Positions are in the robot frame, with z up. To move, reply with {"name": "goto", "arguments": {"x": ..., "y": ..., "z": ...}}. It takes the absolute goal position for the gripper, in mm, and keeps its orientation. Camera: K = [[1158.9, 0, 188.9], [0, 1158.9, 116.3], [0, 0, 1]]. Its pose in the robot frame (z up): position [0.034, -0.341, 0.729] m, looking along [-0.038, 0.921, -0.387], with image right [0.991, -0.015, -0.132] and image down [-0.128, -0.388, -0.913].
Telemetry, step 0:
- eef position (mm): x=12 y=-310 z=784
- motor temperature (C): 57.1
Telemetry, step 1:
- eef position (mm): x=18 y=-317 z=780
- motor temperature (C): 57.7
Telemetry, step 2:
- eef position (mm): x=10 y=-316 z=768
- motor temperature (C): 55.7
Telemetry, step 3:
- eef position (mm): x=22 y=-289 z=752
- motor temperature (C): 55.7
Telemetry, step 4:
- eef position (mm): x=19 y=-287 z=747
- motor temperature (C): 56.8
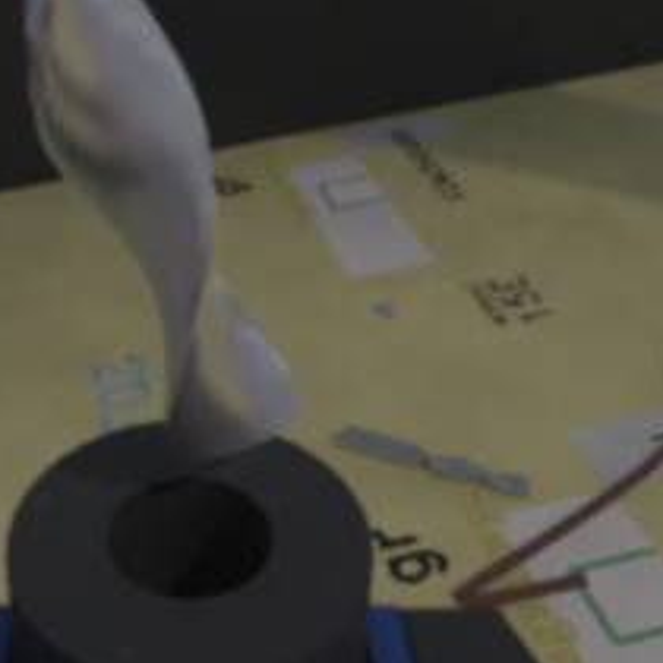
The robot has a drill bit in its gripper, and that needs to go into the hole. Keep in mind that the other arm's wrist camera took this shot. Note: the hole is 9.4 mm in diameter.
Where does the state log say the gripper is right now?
x=19 y=-287 z=747
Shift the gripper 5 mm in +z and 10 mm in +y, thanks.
{"name": "goto", "arguments": {"x": 19, "y": -277, "z": 752}}
